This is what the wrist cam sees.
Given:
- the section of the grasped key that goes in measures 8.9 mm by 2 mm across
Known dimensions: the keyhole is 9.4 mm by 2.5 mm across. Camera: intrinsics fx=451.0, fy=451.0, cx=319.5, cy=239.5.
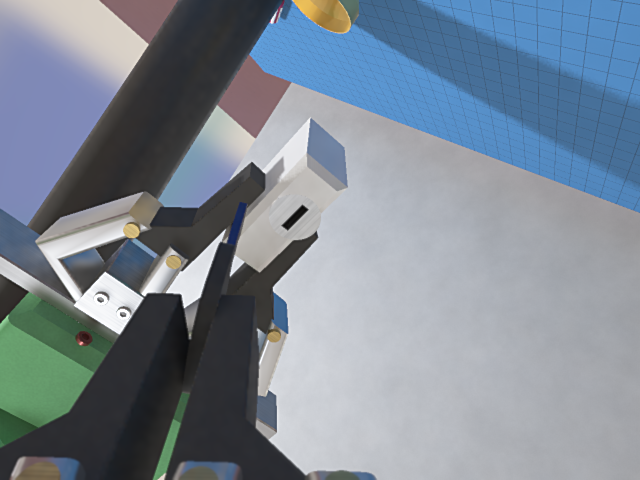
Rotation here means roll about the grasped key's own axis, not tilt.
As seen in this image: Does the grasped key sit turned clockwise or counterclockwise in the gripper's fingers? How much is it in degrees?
14° clockwise
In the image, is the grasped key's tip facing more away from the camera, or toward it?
Away
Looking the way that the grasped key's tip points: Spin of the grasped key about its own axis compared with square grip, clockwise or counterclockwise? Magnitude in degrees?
14° clockwise
